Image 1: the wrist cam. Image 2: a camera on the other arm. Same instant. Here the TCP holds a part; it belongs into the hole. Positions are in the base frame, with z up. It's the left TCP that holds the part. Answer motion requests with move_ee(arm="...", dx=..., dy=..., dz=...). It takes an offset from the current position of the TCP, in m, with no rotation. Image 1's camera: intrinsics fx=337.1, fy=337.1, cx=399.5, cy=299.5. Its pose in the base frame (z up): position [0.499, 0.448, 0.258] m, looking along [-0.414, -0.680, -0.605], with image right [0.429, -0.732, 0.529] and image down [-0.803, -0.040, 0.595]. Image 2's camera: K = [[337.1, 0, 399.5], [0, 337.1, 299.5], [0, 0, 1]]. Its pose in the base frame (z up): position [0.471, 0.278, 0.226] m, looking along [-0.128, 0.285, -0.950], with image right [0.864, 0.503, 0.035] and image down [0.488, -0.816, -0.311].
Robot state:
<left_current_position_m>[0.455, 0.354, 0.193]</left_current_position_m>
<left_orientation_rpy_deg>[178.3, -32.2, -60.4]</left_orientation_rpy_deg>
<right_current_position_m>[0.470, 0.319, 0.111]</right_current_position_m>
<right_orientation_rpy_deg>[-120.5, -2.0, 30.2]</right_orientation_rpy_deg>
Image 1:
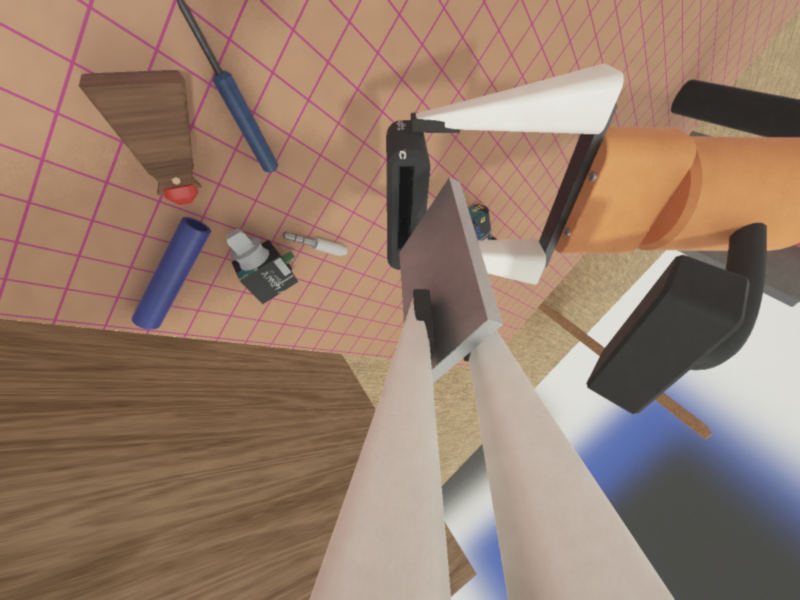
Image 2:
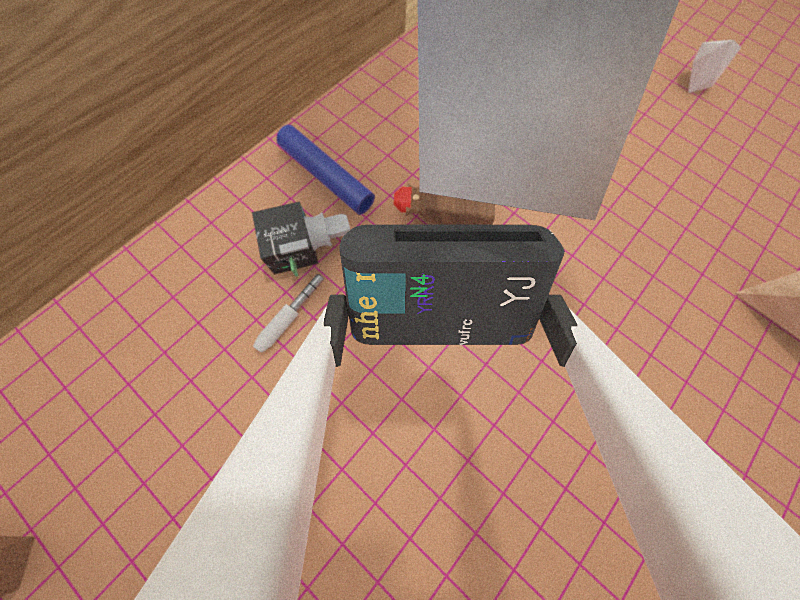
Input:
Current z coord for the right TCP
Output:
0.111
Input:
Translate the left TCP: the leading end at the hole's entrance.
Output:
move_ee(arm="left", dx=-0.004, dy=-0.002, dz=-0.018)
